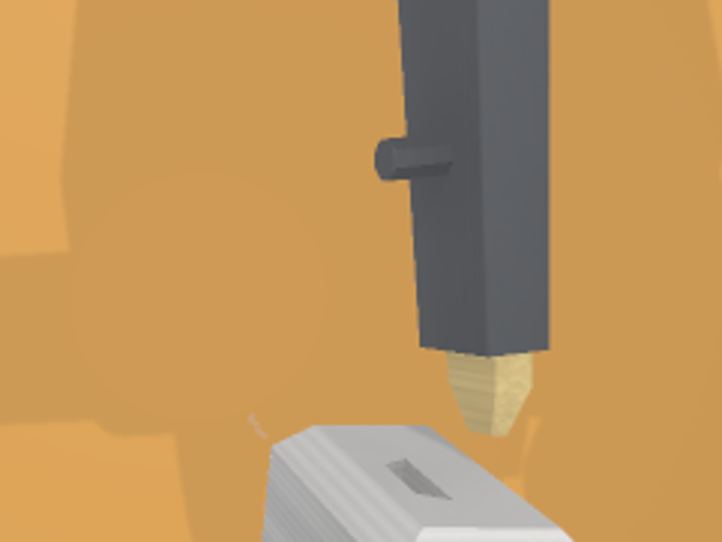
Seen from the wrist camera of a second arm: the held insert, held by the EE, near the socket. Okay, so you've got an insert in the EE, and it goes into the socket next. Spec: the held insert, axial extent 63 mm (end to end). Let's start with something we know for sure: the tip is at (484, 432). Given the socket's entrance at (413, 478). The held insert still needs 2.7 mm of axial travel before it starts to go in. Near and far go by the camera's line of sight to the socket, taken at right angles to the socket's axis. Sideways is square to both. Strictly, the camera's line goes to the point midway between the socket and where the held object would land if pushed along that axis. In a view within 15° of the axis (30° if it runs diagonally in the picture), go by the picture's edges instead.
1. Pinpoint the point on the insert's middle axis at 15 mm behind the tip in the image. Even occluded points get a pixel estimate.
(477, 202)
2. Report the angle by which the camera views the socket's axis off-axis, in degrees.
73.1
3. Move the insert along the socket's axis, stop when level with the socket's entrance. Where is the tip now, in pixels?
(479, 470)
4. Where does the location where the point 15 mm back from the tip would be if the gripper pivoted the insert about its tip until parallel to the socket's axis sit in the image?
(518, 203)
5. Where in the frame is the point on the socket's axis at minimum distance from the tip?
(419, 439)
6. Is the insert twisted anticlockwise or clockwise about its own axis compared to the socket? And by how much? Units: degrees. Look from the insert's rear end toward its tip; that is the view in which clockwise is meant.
8.6° anticlockwise
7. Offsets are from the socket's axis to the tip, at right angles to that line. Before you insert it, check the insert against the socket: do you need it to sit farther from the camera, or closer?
Closer
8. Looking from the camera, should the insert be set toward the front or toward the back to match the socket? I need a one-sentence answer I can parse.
It should be set toward the front.
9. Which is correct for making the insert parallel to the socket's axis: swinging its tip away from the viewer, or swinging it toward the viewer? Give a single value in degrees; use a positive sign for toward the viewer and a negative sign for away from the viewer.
-4.8
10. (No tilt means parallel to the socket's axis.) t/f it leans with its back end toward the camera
false
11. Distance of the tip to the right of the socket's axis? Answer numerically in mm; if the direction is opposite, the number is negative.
3.9
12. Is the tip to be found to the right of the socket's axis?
yes
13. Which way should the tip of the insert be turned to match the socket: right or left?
Left
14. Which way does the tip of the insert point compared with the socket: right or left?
Right
